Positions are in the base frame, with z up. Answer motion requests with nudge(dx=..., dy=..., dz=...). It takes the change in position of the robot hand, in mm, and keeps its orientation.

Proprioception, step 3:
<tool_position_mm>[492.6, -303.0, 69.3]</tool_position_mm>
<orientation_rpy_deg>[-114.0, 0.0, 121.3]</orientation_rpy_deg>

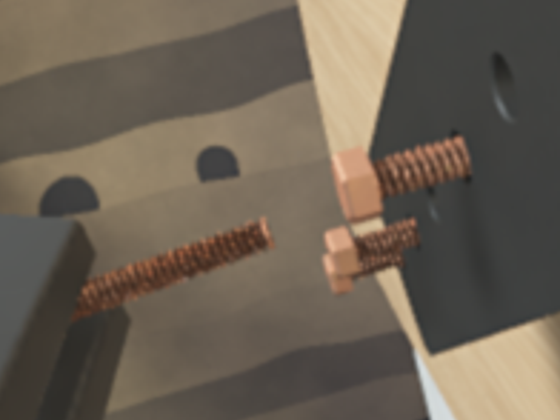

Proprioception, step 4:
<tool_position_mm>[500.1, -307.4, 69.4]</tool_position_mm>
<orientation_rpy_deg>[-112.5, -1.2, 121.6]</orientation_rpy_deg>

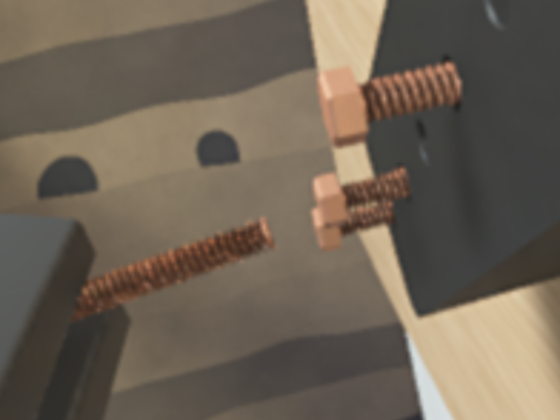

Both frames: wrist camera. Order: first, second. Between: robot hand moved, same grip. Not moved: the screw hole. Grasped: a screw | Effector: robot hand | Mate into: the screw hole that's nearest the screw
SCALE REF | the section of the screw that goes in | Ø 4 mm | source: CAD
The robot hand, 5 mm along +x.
nudge(dx=5.0, dy=0.0, dz=0.0)

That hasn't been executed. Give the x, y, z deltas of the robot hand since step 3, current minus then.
[7.5, -4.4, 0.1]

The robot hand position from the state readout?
[500.1, -307.4, 69.4]
